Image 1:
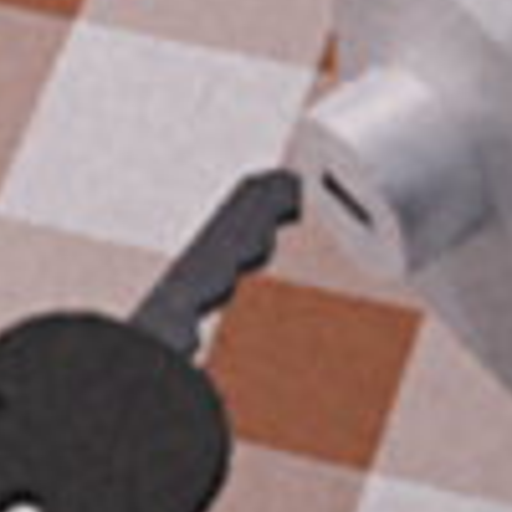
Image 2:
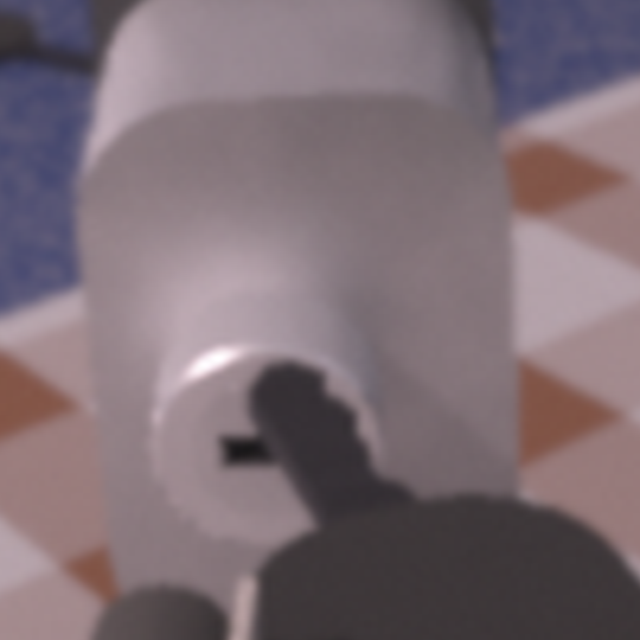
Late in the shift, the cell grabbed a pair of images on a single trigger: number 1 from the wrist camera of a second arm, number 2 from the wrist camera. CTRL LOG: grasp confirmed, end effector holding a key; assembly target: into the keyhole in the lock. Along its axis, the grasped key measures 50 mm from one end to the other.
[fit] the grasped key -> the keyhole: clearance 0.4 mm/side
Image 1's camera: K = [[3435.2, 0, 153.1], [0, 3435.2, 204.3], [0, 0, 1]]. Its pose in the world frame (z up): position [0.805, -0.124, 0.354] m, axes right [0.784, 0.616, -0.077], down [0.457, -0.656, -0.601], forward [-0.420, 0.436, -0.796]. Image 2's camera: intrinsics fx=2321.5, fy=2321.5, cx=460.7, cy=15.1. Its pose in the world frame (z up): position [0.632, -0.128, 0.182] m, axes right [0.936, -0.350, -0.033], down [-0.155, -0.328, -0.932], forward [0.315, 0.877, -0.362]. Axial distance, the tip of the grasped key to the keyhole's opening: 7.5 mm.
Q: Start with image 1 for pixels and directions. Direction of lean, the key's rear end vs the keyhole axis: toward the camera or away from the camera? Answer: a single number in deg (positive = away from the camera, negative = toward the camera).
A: -9
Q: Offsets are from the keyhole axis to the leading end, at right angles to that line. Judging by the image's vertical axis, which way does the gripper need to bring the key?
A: Down
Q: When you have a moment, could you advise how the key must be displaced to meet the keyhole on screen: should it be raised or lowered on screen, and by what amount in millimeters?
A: Lowered, 4.6 mm
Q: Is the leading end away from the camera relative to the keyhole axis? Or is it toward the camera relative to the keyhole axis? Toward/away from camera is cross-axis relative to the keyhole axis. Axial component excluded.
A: Toward
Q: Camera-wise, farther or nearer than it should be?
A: Nearer
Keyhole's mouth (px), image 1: (346, 200)
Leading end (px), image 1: (292, 178)
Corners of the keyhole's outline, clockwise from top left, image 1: (321, 165), (370, 215), (371, 235), (323, 184)
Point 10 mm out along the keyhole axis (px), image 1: (266, 249)
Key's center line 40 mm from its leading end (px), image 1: (51, 479)
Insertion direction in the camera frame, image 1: [0.82, -0.49, 0.29]
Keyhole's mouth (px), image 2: (267, 449)
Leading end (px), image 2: (279, 374)
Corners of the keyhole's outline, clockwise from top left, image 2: (218, 435), (314, 429), (316, 463), (221, 468)
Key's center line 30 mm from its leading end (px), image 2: (418, 584)
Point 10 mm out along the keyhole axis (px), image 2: (265, 514)
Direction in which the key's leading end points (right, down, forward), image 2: [-0.39, -0.36, 0.85]
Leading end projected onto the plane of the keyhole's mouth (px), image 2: (280, 329)
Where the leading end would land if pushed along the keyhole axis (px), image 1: (353, 141)
